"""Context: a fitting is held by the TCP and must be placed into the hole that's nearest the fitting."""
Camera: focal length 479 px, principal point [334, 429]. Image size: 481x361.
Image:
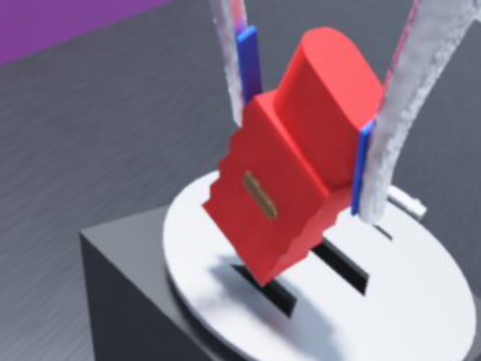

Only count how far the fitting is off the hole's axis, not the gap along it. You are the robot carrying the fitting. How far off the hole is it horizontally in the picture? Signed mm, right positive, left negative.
-10.3 mm
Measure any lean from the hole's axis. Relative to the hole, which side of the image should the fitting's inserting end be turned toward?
Right
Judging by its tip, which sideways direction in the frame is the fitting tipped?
Left
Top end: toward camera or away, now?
toward
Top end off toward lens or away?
toward
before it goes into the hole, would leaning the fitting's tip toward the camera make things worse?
no
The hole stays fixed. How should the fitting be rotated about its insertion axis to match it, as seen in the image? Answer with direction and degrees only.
clockwise 3 degrees
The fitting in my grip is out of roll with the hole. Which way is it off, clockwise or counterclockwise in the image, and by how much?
Counterclockwise, by 3°.
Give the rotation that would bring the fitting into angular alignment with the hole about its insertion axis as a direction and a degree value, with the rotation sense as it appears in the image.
clockwise 3 deg
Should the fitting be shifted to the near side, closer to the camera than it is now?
Yes
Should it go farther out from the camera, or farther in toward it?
Farther in toward the camera, 5.5 mm.
